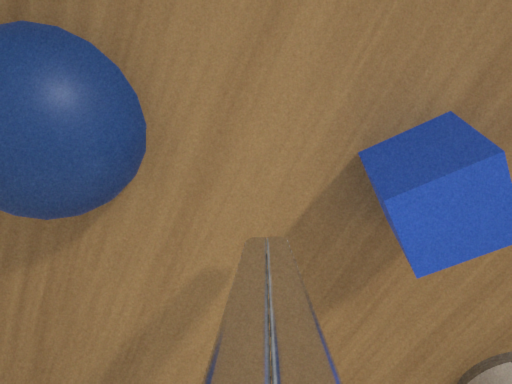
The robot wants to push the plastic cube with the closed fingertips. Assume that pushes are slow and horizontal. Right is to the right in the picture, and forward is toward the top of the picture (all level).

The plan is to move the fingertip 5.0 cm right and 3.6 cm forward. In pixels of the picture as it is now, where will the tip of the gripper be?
(433, 145)

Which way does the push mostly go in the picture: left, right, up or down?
right

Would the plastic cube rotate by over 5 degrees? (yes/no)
yes

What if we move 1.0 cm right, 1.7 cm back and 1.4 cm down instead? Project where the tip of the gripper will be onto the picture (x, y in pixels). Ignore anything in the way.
(289, 252)
